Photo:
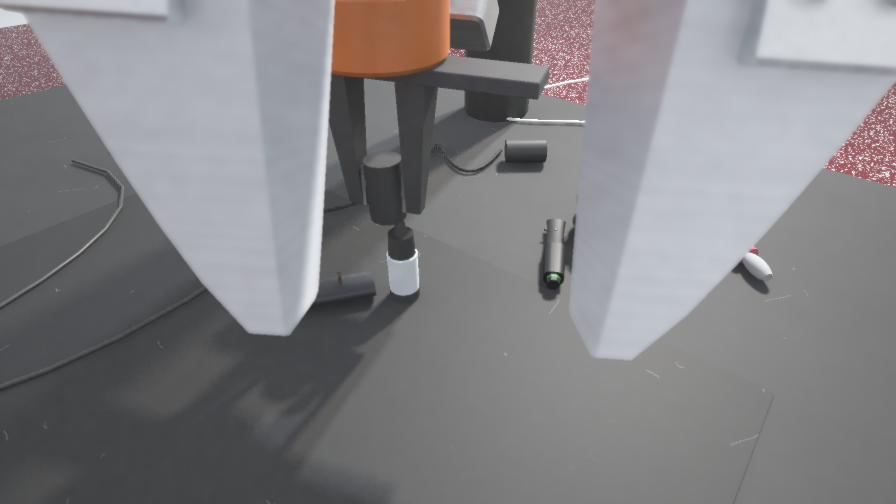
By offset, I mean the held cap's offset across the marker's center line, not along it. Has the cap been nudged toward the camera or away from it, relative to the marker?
Away from it
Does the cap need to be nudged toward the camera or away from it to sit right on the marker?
Toward it
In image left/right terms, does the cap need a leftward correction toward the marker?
No
